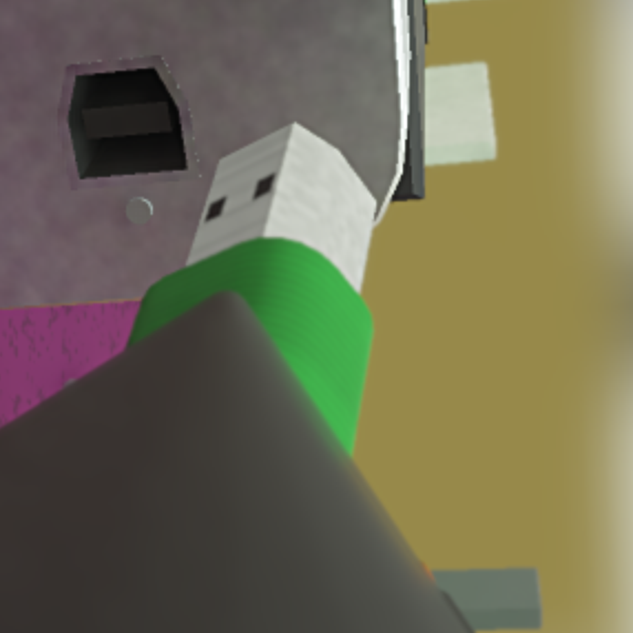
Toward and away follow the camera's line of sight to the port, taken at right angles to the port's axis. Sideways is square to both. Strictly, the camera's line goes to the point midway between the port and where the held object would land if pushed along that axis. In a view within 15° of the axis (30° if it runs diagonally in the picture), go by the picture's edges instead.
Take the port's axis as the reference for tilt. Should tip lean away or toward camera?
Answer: away

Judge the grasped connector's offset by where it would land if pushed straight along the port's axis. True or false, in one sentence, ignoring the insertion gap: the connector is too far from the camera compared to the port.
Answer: False, it is not too far from the camera.

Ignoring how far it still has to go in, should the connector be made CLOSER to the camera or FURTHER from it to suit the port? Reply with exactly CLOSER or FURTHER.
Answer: FURTHER

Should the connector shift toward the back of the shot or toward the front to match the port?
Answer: Toward the back

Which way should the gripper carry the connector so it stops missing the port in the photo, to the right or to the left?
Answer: It should carry it to the left.

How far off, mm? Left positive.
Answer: -12 mm

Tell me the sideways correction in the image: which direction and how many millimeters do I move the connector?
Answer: Left, 12 mm

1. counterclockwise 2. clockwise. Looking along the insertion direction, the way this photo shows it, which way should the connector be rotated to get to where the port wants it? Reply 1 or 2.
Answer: 2

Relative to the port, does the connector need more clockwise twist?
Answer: Yes.
